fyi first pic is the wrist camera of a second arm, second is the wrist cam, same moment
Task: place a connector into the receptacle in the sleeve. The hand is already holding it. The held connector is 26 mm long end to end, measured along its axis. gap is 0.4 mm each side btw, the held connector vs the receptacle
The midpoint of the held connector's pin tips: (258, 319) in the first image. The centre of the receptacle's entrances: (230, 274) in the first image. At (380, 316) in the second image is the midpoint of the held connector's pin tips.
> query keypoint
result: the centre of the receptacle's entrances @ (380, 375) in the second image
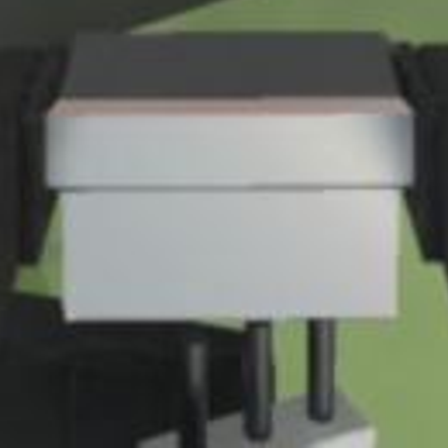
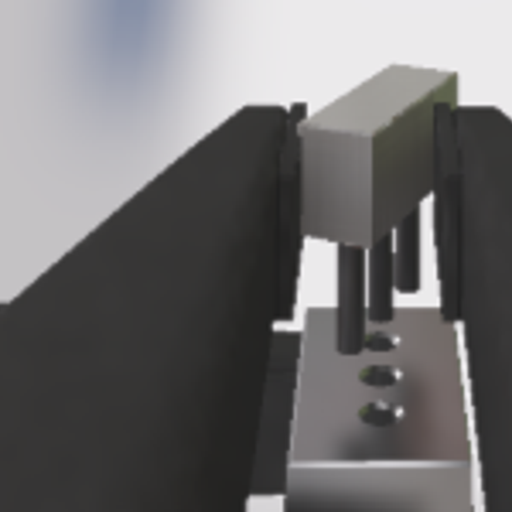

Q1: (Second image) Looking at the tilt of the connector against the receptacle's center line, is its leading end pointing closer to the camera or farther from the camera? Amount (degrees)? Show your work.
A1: Leading end at (380, 316)
20 mm back along its center line: (382, 143)
If it were straight, that would be at (382, 143)
The difference has a component of 0.3 px closer to the camera
At about 2.97 px/mm, that's 0.3 / 2.97 = 0.1 mm
Its rear end leans asin(0.1 / 20) = 0° that way
Answer: 0°

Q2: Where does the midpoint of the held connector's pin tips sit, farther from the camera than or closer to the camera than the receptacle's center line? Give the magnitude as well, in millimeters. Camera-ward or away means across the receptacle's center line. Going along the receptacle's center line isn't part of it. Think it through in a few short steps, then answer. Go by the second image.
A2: The second image: leading end at (380, 316), receptacle at (380, 375)
The first image: leading end at (258, 319), receptacle at (230, 274)
Let g be the gap along the axis, d the offset away from the second image's camera, and s the offset to the right in the second image
s ≈ 0.0 mm
In the second image it looks 6.1 mm out along the axis: 0.89 g + 0.46 d = 6.1
In the first image it looks 3.0 mm across the axis (right is positive): 1.0 d - 0.01 s = 3.0
Solving: g = 5.3 mm, d = 3.0 mm
Answer: 3.0 mm farther

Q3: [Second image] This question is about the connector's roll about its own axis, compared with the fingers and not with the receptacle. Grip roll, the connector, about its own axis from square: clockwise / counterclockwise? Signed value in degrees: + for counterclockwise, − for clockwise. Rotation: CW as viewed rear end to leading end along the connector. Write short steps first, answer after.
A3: Across its leading end, its midline runs from (369, 314) to (391, 319)
Square in the fingers, that would run from (367, 316) to (392, 316)
So it's rolled about 25° clockwise
Answer: -25

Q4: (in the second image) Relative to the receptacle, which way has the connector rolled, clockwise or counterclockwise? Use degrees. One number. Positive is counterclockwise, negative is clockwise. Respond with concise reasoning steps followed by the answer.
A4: Across its leading end, its midline runs from (369, 314) to (391, 319)
Matched to the receptacle, that would run from (367, 316) to (392, 316)
So it's rolled about 25° clockwise
Answer: -25
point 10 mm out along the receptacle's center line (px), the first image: (231, 360)
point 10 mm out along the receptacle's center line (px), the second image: (381, 287)
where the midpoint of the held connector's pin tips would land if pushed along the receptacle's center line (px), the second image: (379, 362)
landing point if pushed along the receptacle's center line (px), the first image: (258, 273)
